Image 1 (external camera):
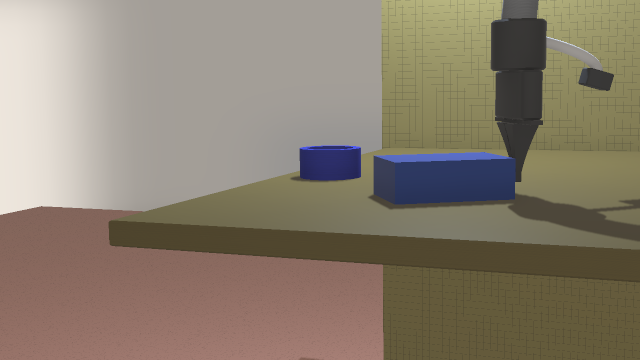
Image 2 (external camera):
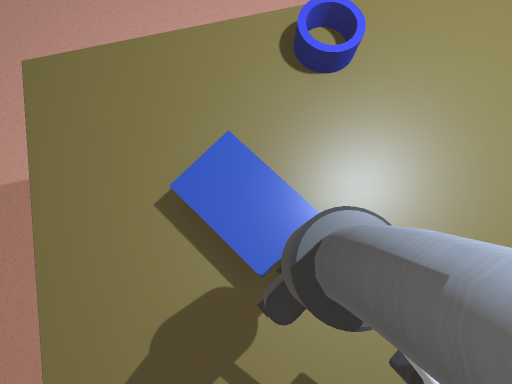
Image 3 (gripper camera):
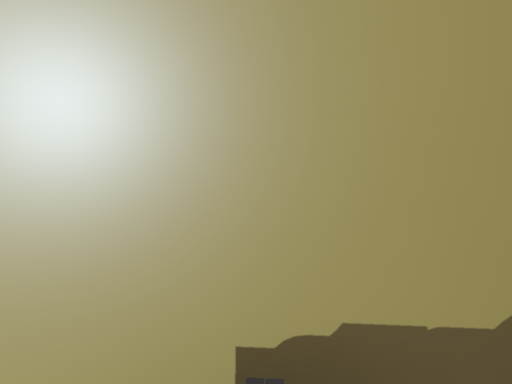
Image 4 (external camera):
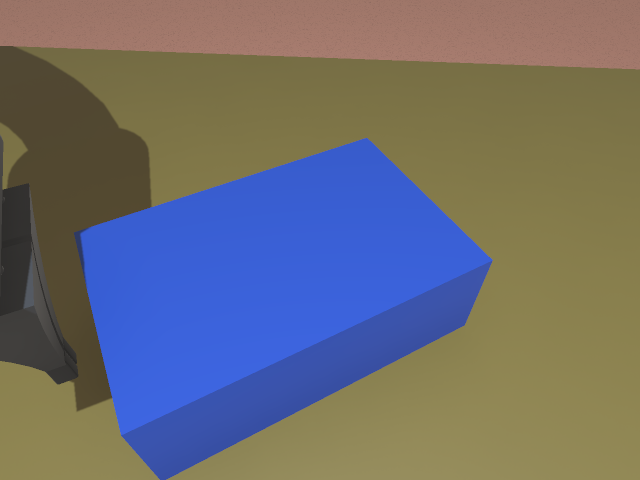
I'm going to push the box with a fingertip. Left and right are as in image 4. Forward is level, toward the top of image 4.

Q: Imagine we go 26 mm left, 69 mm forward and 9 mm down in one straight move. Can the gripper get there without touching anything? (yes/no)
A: yes
